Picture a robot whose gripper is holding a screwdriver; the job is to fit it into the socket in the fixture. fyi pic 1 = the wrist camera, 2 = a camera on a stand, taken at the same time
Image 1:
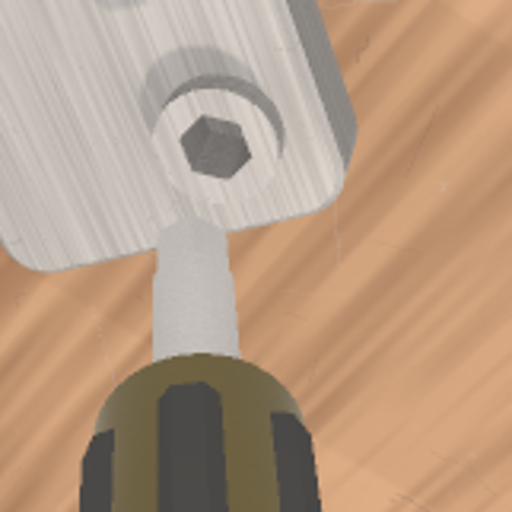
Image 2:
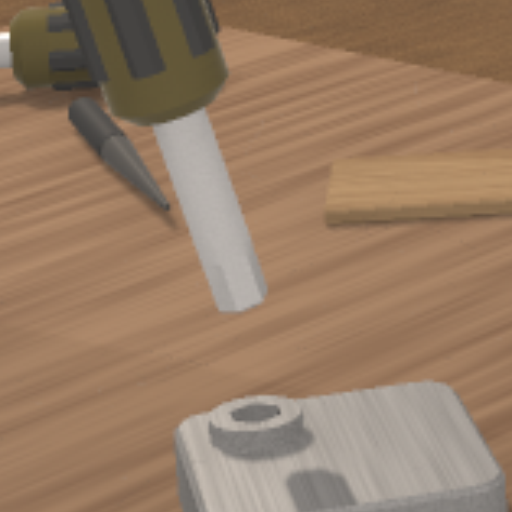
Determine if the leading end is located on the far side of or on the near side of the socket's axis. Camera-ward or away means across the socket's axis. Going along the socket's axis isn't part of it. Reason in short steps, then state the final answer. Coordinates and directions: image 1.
Image 1: leading end at (191, 246), socket at (215, 148)
Image 2: leading end at (244, 303), socket at (255, 413)
Let g be the gap along the axis, d the offset away from image 1's camera, and s the offset to the right in image 1
s ≈ 1.9 mm
In image 1 it looks 12.0 mm out along the axis: 0.51 g + 0.86 d - 0.01 s = 12.0
In image 2 it looks 19.7 mm out along the axis: 0.93 g + 0.3 d + 0.2 s = 19.7
Solving: g = 20.1 mm, d = 2.0 mm
So: far side
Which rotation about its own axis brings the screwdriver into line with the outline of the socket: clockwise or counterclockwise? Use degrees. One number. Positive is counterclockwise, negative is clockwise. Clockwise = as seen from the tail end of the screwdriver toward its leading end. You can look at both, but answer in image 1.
22
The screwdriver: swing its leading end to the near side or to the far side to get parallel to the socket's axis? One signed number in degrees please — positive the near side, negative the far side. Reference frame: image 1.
8
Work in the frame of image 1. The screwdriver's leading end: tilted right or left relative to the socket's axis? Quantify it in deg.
11° left
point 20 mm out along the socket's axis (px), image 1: (182, 227)
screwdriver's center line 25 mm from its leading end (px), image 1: (195, 355)
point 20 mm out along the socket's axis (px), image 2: (247, 308)
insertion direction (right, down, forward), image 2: [0.02, 0.98, 0.22]
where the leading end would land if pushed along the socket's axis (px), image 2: (252, 407)
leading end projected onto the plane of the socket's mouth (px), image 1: (223, 166)
